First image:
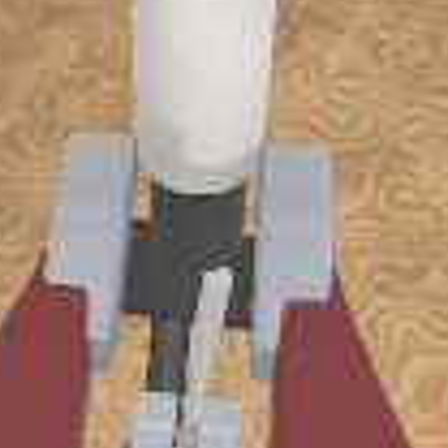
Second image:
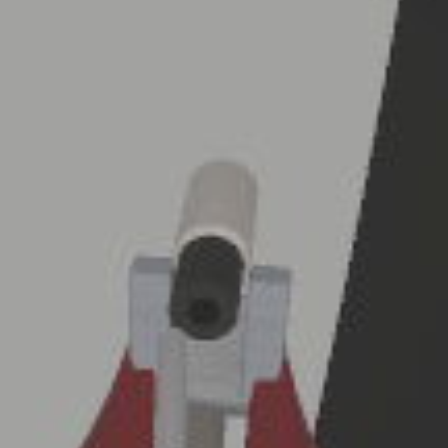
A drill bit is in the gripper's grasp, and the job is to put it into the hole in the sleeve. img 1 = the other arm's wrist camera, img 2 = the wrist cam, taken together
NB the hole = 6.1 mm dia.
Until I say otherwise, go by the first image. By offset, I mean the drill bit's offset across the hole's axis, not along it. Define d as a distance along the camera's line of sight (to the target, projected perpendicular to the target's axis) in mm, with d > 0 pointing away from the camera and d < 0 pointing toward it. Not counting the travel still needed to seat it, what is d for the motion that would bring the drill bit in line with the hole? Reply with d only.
-8.4

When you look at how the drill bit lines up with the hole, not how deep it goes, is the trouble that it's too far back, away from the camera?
Yes

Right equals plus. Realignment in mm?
-3.6 mm

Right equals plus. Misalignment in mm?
3.6 mm

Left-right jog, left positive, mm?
3.6 mm

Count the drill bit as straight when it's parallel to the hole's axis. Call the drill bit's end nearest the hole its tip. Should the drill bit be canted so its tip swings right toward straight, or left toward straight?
Left

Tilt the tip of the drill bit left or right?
Left

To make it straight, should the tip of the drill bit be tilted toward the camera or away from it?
The tip should be tilted 3° toward the camera.

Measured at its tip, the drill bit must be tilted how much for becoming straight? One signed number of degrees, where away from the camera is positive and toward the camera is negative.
-3°
